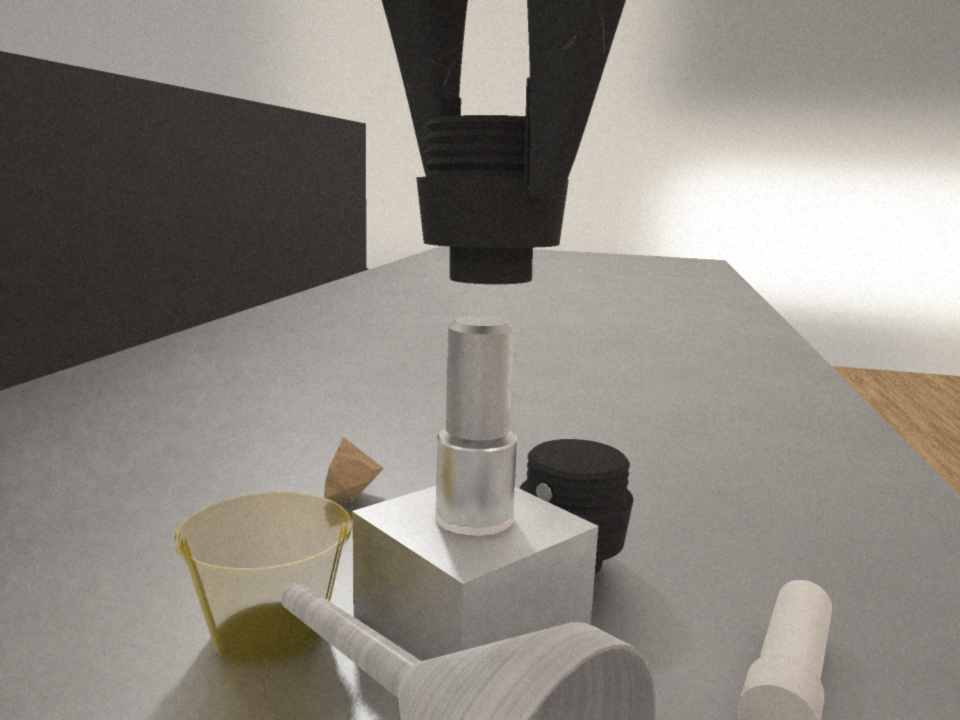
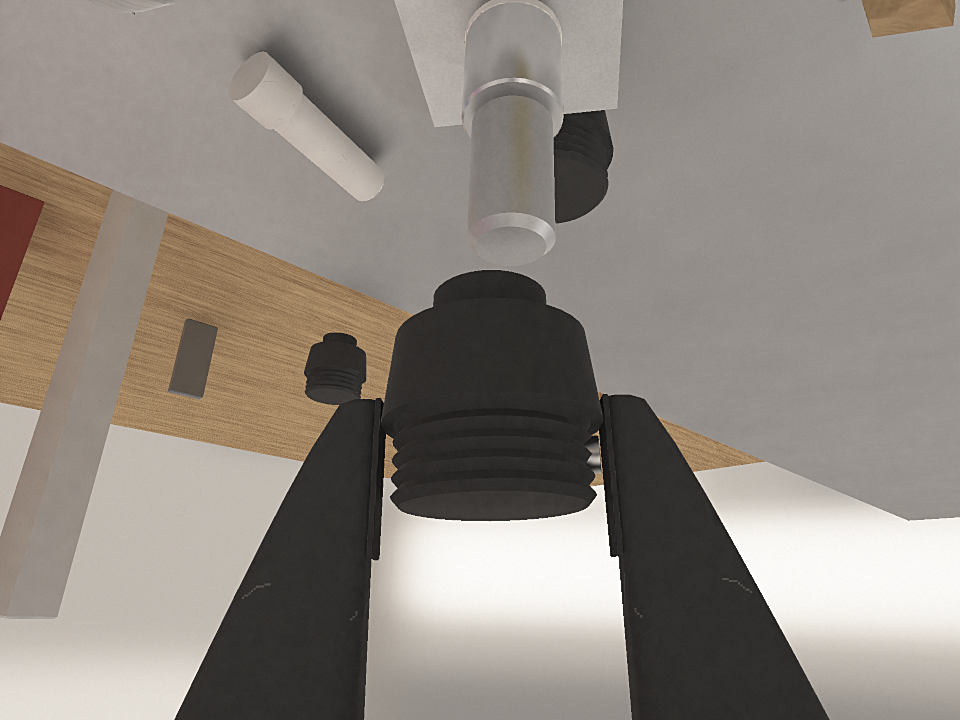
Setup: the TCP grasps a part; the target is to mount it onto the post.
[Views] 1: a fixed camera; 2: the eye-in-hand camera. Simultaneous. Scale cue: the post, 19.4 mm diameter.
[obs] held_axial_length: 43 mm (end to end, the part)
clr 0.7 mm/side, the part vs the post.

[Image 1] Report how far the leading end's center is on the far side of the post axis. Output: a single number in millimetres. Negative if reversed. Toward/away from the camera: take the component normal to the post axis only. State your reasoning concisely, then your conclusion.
Image 1: leading end at (490, 279), post at (481, 320)
Image 2: leading end at (489, 298), post at (510, 247)
Let g be the gap along the axis, d the offset away from image 1's camera, and s the offset to the right in image 1
s ≈ 2.4 mm
In image 1 it looks 11.7 mm out along the axis: 0.98 g + 0.19 d = 11.7
In image 2 it looks -4.3 mm across the axis (right is positive): 0.82 d - 0.57 s = -4.3
Solving: g = 12.6 mm, d = -3.6 mm
Answer: -3.6
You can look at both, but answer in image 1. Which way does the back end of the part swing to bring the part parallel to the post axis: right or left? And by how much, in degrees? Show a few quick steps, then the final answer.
Leading end at (490, 279)
30 mm back along its center line: (492, 171)
If it were straight, that would be at (494, 171)
The difference has a component of 2.4 px left
At about 3.63 px/mm, that's 2.4 / 3.63 = 0.7 mm
Its back end leans asin(0.7 / 30) = 1° that way, so its leading end points right
Answer: right, 1 deg
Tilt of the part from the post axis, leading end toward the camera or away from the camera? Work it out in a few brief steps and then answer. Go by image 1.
If it were straight, the part would be seen about 82° from end-on
It's seen about 84° from end-on
Its back end leans 84 - 82 = 2° away from the camera, so its leading end points toward the camera
Answer: toward
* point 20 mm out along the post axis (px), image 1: (483, 252)
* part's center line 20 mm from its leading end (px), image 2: (491, 388)
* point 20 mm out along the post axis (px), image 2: (509, 330)
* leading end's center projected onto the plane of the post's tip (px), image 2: (490, 247)
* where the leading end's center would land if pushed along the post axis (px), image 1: (489, 323)
